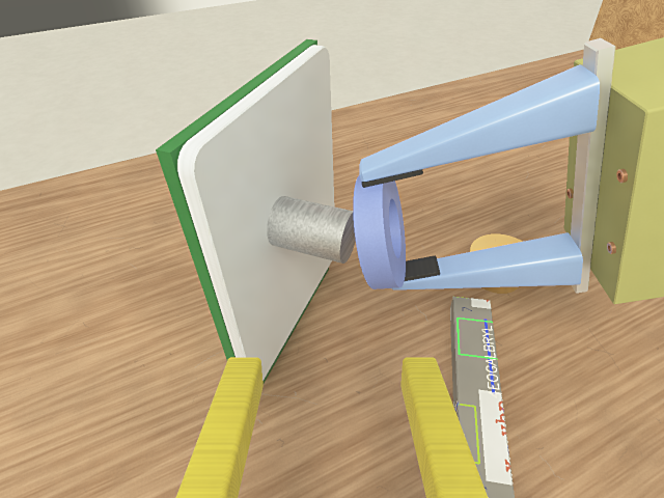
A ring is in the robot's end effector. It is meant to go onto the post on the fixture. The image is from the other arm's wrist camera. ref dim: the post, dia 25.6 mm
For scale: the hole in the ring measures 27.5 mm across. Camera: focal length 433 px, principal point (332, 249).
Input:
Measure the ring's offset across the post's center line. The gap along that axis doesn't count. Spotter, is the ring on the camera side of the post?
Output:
Yes
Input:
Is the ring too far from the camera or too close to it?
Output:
Too close to the camera, by 4.1 mm.
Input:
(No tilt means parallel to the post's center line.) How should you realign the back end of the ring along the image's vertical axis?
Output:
Tilt it down
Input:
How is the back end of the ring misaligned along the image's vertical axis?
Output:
Tilted up
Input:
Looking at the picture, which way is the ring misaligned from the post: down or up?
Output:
Up
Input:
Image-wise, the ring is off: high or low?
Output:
High
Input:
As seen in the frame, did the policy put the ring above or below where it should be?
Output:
Above
